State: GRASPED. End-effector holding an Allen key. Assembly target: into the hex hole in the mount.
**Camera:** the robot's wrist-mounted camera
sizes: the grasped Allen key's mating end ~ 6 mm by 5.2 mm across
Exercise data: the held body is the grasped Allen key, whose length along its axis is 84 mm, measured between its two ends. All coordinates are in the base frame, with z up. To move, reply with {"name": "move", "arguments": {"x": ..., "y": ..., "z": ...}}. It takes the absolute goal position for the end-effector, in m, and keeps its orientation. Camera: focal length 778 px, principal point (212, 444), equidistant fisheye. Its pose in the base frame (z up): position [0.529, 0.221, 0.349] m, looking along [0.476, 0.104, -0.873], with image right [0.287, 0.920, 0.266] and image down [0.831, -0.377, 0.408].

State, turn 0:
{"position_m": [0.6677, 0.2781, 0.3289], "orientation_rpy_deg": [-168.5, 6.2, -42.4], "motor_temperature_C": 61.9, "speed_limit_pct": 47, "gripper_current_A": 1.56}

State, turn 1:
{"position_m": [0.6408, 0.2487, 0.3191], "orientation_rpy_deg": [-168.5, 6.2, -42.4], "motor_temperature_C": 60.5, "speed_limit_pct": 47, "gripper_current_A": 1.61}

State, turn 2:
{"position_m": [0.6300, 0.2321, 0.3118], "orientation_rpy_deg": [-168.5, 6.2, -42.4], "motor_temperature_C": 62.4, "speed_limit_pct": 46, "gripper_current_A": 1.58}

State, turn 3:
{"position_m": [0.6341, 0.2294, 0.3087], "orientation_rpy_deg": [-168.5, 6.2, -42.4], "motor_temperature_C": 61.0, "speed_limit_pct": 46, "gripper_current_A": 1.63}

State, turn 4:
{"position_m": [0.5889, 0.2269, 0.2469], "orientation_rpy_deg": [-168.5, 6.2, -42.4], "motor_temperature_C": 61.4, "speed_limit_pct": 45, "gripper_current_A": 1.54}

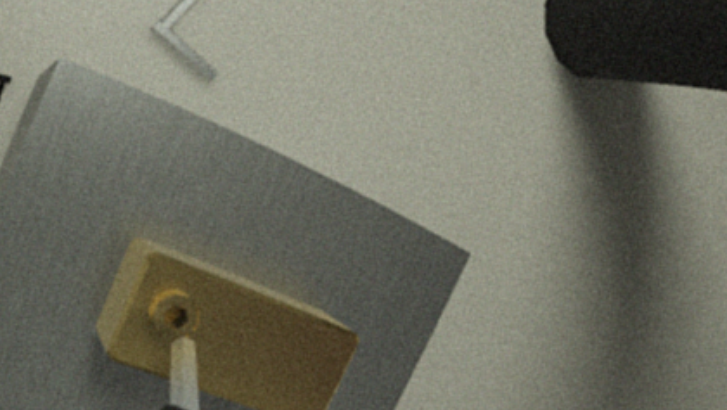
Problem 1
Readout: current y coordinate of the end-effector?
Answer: 0.2269

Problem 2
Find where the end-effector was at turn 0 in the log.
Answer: [0.6677, 0.2781, 0.3289]
